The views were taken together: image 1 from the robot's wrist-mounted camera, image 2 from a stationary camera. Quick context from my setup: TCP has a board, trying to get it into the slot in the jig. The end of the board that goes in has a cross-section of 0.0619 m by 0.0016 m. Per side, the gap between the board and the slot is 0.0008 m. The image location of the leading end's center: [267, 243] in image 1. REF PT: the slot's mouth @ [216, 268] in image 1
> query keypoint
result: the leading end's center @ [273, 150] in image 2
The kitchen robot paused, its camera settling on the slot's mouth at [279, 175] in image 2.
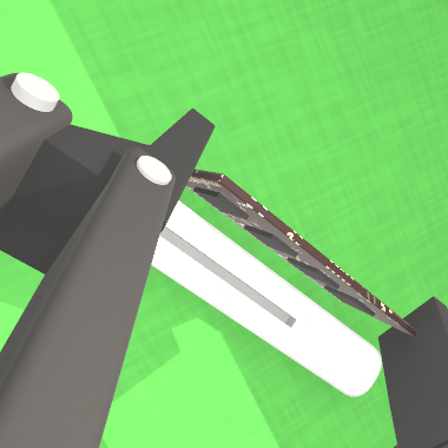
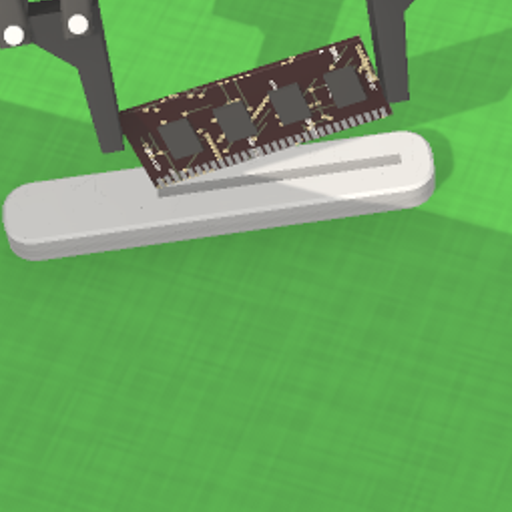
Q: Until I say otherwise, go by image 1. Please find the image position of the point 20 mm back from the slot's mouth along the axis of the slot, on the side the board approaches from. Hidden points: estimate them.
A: [233, 276]
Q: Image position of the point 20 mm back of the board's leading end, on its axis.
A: [309, 260]
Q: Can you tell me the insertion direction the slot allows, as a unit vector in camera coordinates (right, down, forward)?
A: [-0.40, -0.08, 0.91]
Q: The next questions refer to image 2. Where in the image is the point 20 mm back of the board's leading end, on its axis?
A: [249, 102]
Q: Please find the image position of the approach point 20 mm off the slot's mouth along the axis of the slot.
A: [272, 128]
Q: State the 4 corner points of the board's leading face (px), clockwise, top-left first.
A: [159, 183], [388, 111], [389, 116], [160, 188]
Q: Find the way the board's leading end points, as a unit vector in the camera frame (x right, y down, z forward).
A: [0.25, 0.55, 0.80]
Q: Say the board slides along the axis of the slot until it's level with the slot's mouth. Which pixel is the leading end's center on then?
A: [282, 211]
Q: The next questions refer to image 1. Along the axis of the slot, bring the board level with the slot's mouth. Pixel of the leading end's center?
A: [239, 238]
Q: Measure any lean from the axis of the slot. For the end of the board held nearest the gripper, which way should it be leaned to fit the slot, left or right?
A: left
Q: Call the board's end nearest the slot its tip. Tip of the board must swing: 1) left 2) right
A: 2
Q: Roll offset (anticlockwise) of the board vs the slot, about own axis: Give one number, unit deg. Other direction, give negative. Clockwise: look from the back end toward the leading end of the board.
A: 3
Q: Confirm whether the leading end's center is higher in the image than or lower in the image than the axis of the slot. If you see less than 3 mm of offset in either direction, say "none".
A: higher
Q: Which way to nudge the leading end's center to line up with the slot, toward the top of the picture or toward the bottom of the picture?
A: down
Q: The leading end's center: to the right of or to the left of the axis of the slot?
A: right
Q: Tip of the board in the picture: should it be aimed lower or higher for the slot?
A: lower
